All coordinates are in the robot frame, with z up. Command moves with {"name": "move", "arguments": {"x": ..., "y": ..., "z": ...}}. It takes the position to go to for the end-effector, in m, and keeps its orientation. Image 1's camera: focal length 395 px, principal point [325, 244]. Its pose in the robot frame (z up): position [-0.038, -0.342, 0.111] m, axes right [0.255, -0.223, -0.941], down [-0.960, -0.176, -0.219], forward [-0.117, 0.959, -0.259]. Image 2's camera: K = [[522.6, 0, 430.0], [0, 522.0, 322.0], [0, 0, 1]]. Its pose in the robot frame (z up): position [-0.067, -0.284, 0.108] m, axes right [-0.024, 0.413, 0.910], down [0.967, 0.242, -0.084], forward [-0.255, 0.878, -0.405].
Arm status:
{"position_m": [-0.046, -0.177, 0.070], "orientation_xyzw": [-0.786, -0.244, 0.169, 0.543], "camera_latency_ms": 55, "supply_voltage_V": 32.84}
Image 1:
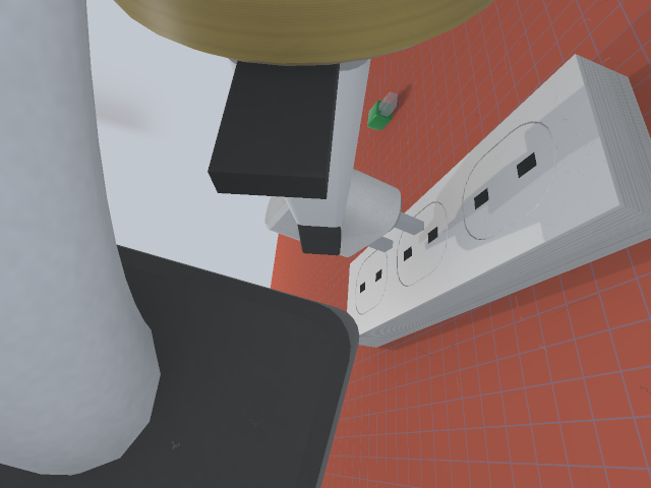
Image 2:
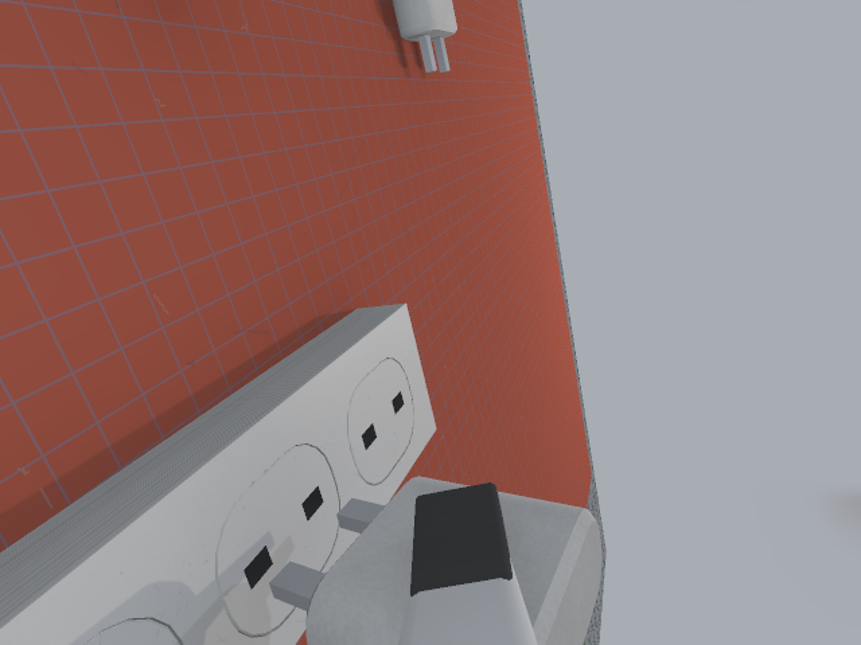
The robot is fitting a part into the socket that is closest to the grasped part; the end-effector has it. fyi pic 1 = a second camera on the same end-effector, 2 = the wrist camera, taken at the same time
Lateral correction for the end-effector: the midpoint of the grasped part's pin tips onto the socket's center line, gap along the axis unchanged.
{"name": "move", "arguments": {"x": -0.047, "y": -0.175, "z": 0.070}}
